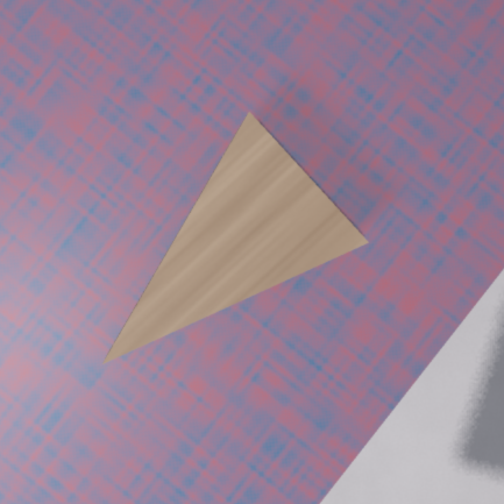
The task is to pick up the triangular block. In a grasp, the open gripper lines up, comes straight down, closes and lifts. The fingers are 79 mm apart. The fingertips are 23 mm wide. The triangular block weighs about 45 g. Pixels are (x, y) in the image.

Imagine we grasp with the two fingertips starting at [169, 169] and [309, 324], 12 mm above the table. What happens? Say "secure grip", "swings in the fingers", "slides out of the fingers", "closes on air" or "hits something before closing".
secure grip
